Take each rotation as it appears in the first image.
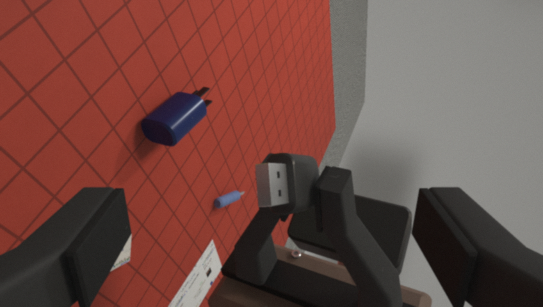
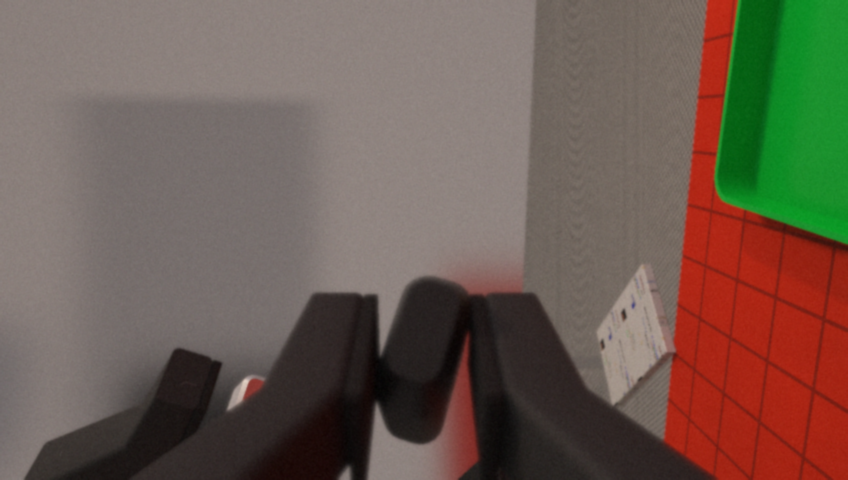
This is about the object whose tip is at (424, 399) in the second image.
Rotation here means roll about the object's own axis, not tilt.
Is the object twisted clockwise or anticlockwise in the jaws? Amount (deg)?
Anticlockwise, 17 degrees
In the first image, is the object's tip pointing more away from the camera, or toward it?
Toward
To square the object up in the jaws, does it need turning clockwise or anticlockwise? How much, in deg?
Clockwise, 17 degrees
